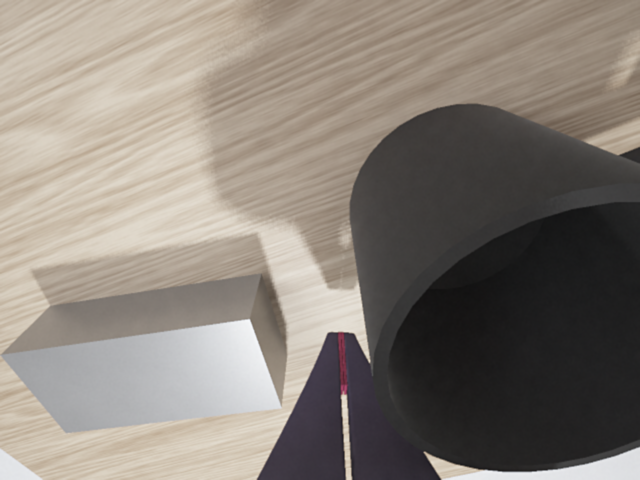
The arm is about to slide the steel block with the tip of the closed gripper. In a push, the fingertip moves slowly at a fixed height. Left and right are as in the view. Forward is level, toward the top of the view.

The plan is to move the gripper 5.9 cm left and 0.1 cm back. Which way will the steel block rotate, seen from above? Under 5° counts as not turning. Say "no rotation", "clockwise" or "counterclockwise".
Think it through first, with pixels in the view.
The push goes from (340, 335) to (213, 336).
In the view, it goes mostly left.
The center of mass is at (161, 355). Projected to the push's height, it's at (158, 360).
The push's line passes above the center of mass.
Pushing left, above the center of mass, turns it counterclockwise.
Answer: counterclockwise
